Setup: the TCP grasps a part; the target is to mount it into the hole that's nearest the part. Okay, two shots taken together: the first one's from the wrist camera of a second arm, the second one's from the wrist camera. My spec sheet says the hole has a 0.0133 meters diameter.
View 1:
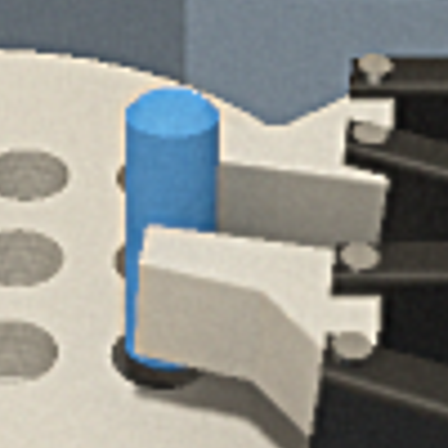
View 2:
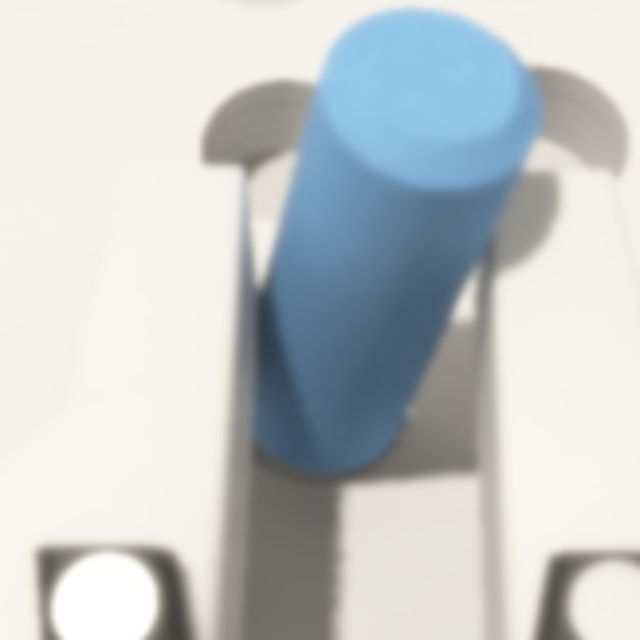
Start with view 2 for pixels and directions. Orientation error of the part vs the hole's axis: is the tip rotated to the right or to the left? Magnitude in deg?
6° left

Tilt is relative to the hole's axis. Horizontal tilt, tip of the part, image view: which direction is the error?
Left

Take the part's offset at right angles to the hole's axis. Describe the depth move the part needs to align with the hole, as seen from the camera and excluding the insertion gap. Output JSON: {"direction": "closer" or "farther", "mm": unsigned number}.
{"direction": "farther", "mm": 1}

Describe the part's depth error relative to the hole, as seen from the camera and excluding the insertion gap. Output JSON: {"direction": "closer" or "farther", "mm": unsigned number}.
{"direction": "closer", "mm": 1}

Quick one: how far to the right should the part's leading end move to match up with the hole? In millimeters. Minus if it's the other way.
0

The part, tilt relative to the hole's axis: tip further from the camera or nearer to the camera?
Nearer

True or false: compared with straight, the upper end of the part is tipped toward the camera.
False

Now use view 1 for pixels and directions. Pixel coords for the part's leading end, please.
[168, 353]

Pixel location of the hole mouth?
[160, 356]

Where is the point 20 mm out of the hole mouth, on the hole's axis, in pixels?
[166, 236]

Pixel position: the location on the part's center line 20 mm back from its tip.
[170, 223]

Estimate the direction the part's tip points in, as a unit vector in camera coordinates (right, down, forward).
[0.00, 0.90, 0.43]

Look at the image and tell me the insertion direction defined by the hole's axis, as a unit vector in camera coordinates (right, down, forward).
[-0.02, 0.85, 0.53]

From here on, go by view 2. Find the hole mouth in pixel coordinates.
[315, 393]

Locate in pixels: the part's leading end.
[316, 403]

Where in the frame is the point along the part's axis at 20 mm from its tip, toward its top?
[373, 251]

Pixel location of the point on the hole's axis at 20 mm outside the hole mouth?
[334, 250]

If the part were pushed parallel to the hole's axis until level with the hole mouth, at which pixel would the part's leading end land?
[316, 407]

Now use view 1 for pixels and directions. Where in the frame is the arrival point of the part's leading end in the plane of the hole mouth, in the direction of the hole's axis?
[168, 356]
